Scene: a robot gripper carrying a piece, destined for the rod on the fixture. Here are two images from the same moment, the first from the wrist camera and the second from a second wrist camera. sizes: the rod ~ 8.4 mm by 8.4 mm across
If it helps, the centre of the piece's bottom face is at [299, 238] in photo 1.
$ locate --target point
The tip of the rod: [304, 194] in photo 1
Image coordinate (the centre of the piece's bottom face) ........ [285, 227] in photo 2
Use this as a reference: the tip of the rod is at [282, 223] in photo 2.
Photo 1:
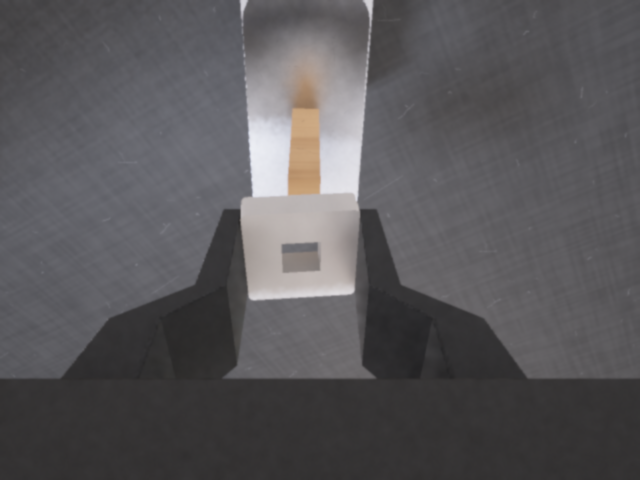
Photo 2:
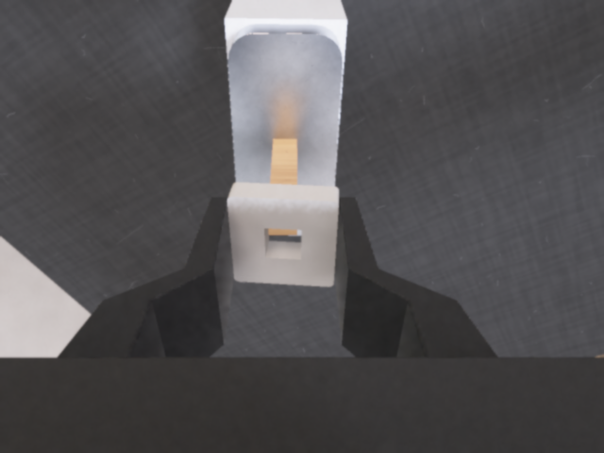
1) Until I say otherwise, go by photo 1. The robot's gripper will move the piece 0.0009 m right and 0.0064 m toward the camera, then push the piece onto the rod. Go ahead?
No. Swing the piece's rear end 5 deg left and 2 deg toward the camera, pivoting on its leading end. Then make that move, and push it straight on.
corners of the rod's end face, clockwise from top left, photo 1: [287, 179], [320, 179], [320, 207], [287, 207]
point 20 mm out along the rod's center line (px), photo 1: [302, 241]
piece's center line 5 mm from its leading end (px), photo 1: [300, 251]
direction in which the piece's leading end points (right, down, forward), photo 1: [-0.08, -0.63, 0.77]
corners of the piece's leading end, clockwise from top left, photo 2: [232, 181], [339, 186], [333, 269], [239, 264]
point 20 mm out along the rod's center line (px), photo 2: [281, 270]
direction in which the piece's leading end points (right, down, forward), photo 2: [0.08, -0.56, 0.82]
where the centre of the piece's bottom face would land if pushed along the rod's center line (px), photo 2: [286, 205]
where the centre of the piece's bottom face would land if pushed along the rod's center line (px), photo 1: [300, 214]
